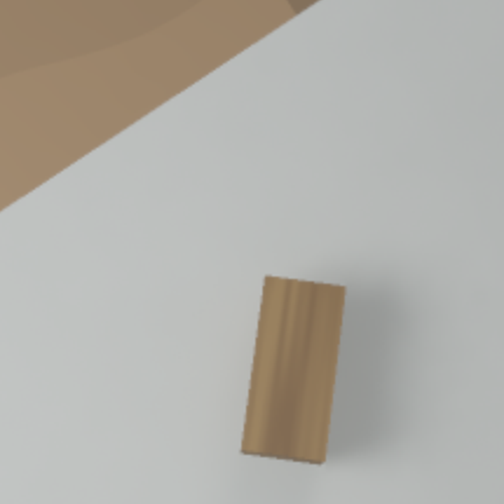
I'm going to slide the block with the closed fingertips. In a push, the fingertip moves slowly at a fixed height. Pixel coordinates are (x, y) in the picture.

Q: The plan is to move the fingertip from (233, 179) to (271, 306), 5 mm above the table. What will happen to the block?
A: It slides along with almost no turn.
